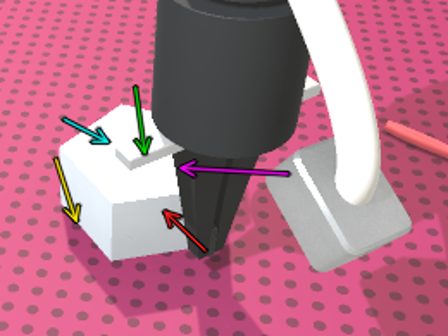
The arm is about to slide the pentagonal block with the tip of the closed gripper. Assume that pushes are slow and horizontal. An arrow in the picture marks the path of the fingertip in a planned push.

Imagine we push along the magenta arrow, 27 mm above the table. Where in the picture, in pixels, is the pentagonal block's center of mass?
(142, 180)

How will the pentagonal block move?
It slides along with almost no turn.
